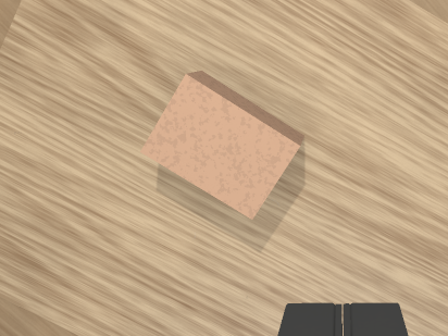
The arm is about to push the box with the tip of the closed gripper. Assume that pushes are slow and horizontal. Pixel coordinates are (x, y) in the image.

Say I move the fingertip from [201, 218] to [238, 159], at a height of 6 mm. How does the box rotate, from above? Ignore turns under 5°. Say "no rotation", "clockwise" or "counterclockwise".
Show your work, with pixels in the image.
In the image, it goes mostly up.
The center of mass is at [226, 143]. Projected to the push's height, it's at [229, 140].
The push's line passes right of the center of mass.
Pushing up, right of the center of mass, turns it counterclockwise.
Answer: counterclockwise
